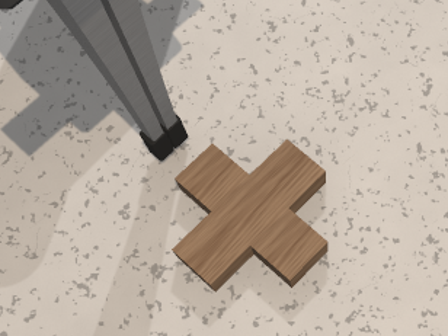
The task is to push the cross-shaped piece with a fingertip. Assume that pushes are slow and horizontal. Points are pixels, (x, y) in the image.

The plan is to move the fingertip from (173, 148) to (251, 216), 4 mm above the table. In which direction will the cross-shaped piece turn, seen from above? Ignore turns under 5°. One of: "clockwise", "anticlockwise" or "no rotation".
no rotation
